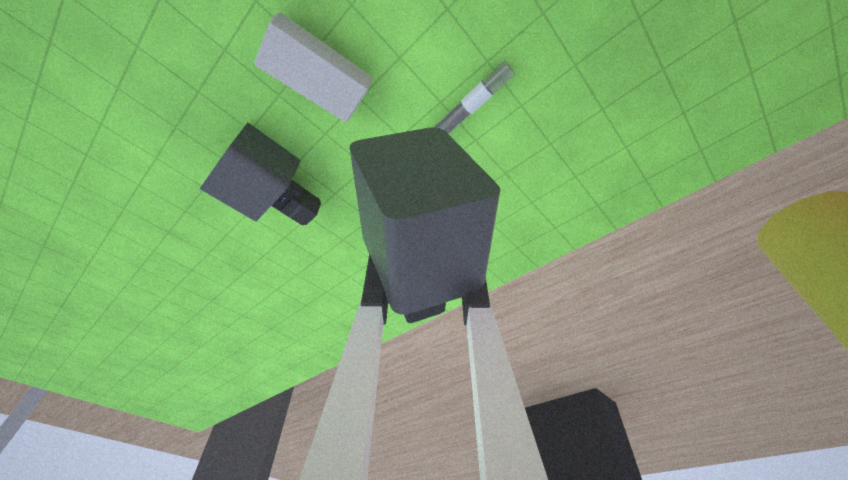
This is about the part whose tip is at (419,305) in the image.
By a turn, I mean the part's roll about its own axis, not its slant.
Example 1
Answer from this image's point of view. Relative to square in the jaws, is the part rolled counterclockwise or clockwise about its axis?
counterclockwise
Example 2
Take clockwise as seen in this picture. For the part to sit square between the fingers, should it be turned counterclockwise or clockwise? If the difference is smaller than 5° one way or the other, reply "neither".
clockwise
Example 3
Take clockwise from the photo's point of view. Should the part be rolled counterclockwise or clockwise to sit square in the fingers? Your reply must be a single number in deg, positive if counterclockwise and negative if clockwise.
-22
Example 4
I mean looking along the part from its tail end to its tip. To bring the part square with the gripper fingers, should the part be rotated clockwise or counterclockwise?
clockwise
